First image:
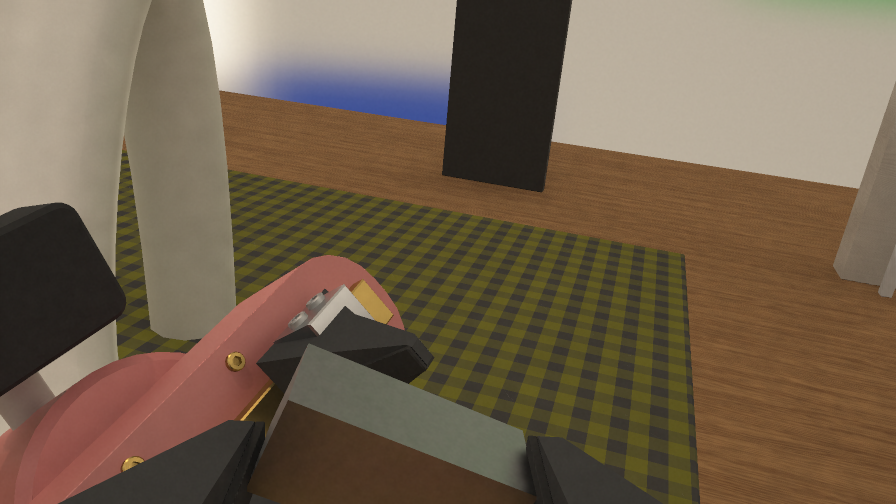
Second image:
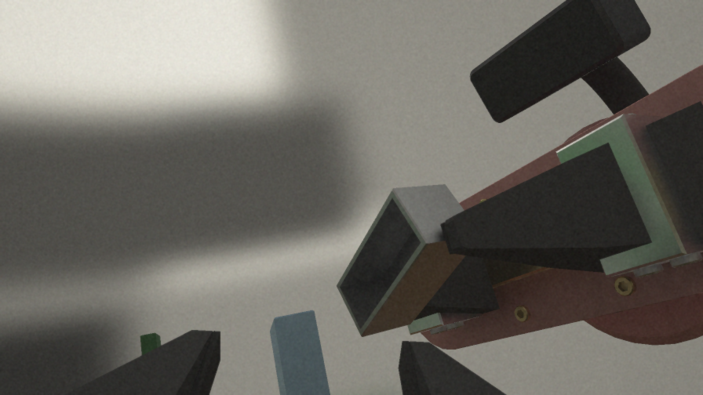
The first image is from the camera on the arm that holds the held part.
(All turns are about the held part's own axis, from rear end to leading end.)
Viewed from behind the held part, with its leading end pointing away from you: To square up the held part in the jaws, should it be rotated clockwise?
No
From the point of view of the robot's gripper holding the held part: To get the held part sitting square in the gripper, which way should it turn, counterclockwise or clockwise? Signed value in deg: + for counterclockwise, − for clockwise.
+21
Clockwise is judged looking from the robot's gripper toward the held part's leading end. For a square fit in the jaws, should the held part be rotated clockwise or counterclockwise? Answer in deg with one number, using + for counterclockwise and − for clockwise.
+21
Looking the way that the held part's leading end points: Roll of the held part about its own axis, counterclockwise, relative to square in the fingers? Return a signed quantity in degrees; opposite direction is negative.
-21
